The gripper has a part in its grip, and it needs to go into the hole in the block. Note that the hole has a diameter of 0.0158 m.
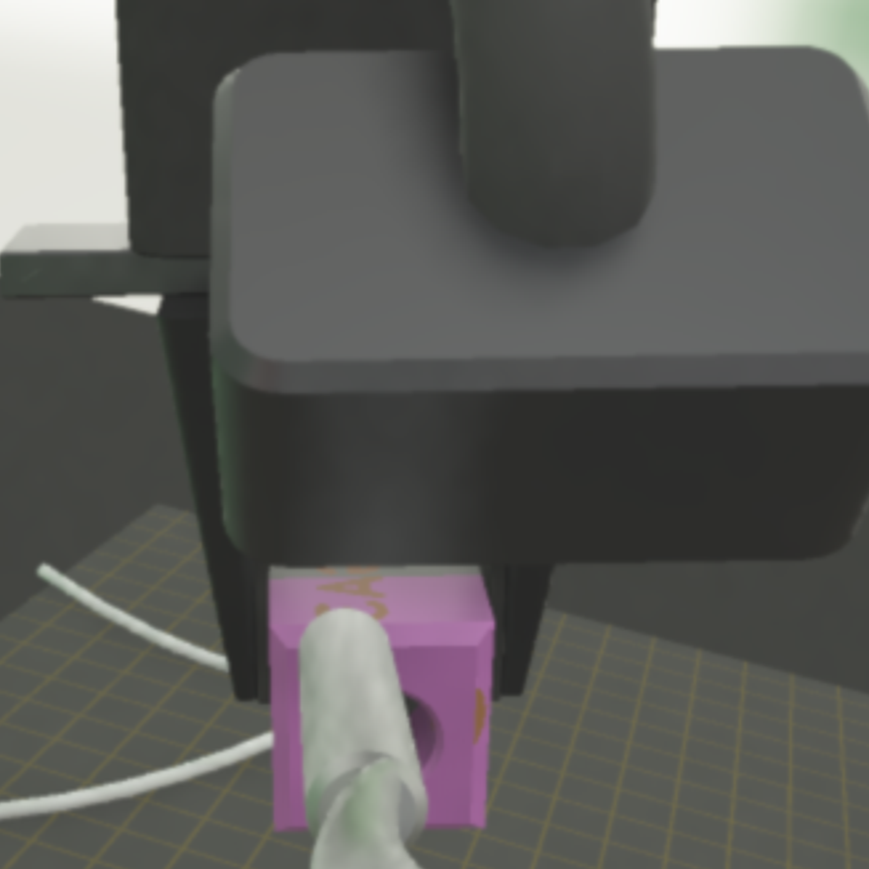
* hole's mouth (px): [381, 743]
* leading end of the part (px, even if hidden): [344, 650]
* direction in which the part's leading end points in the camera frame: [-0.01, -0.30, 0.95]
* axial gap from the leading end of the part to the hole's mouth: 7 mm
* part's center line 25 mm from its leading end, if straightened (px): [351, 743]
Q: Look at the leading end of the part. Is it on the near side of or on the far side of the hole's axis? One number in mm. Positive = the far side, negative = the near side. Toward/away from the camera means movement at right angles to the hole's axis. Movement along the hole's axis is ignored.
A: -19
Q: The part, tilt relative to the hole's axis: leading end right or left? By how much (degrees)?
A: 1° left
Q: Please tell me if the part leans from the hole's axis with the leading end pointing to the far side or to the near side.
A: far side
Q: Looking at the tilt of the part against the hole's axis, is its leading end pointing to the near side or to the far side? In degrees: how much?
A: 10° to the far side
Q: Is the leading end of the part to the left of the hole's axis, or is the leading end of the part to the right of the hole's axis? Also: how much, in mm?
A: 4 mm left
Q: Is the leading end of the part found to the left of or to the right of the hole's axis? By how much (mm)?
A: 4 mm left
